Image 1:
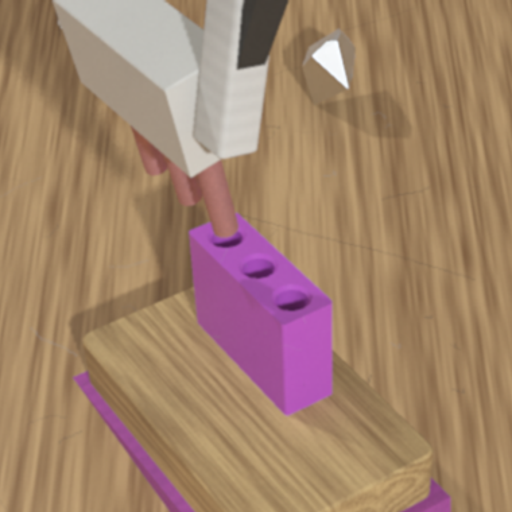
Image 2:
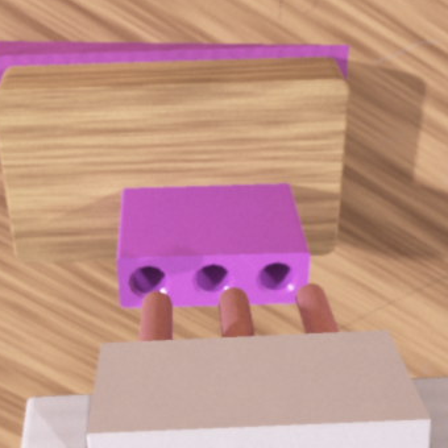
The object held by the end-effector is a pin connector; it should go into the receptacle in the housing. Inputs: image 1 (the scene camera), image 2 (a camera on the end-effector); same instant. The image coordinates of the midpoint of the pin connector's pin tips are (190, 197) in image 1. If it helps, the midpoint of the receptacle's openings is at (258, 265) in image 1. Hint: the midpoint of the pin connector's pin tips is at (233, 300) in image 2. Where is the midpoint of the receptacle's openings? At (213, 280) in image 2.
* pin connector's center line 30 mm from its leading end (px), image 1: (151, 66)
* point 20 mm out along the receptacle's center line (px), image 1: (254, 183)
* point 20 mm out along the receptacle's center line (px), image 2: (220, 356)
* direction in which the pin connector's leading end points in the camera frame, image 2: [0.02, -0.30, 0.95]
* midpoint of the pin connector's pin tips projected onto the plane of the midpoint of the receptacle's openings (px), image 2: (223, 223)
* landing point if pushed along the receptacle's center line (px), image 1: (198, 284)

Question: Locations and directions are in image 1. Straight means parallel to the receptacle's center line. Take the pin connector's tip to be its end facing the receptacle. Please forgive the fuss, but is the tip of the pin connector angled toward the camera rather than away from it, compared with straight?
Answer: No

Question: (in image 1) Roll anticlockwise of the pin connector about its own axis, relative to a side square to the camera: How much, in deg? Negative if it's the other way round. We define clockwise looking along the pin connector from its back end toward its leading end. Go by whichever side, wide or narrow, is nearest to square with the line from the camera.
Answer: 22

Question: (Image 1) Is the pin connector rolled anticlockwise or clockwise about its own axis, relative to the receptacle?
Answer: anticlockwise

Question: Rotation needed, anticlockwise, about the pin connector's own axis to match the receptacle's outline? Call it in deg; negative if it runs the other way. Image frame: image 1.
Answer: -2

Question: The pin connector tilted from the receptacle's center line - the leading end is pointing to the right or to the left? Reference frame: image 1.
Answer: right

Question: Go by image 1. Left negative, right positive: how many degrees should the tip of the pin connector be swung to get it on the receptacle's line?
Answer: -9°

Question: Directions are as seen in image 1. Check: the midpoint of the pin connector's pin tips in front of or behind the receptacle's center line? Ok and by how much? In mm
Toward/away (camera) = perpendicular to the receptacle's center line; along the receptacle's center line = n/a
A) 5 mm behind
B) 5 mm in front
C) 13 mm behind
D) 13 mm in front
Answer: B

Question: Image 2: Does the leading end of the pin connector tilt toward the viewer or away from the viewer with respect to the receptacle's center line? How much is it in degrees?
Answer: away, 10 degrees

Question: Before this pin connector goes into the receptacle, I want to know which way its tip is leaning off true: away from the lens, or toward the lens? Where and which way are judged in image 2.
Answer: Away from the lens
